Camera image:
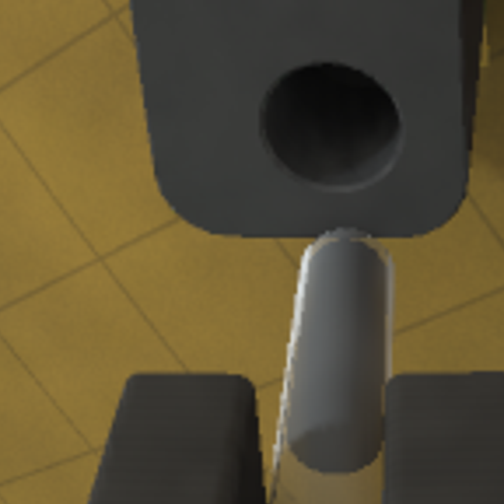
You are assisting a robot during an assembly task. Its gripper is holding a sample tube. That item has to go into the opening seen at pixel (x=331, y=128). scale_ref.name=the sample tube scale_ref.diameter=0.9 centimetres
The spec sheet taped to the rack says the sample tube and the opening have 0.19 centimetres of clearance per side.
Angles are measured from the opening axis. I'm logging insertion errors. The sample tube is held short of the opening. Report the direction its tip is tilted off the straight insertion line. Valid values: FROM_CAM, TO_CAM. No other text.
FROM_CAM

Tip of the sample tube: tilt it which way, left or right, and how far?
4° to the right

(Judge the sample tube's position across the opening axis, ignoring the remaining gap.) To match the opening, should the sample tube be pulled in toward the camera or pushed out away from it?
Pulled in

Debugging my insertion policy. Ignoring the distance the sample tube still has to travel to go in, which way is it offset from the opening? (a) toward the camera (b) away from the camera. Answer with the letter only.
b

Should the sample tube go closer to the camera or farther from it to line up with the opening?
Closer

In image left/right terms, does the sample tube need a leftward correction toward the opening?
Yes

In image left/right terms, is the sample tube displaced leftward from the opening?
No

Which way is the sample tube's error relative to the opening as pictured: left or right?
Right
